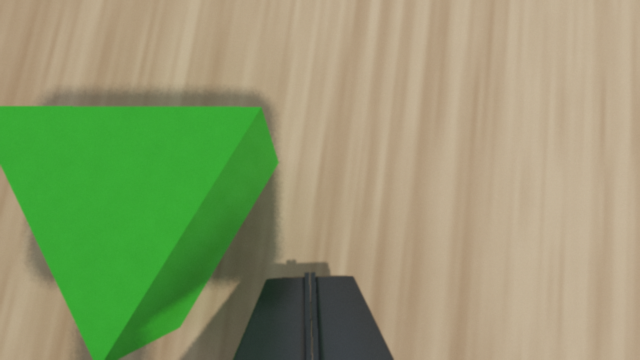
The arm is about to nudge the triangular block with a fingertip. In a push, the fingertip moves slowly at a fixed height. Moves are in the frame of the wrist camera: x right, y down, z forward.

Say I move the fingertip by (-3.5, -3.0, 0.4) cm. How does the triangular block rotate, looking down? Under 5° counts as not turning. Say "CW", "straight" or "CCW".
CCW

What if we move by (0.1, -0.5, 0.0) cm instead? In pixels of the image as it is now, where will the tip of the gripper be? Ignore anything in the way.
(315, 270)

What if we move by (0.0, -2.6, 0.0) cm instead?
(310, 163)
